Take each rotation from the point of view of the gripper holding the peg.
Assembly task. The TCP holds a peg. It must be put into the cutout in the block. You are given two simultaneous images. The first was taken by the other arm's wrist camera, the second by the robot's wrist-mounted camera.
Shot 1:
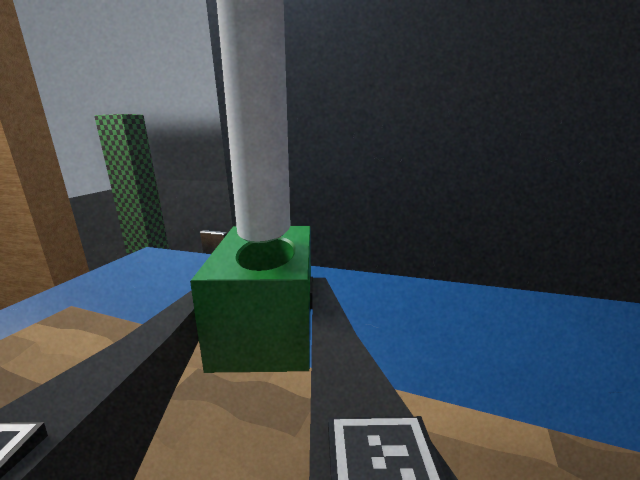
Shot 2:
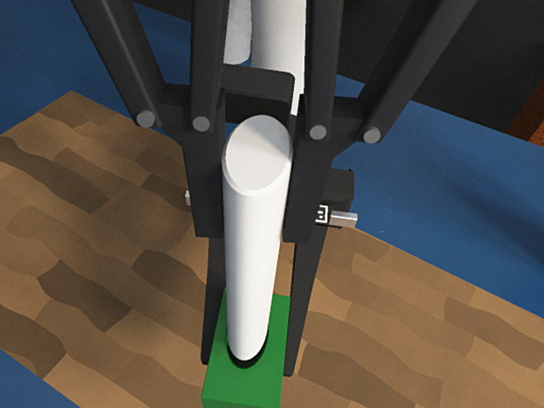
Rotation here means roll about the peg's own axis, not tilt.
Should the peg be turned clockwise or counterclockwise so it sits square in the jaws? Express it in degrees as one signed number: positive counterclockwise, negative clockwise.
5
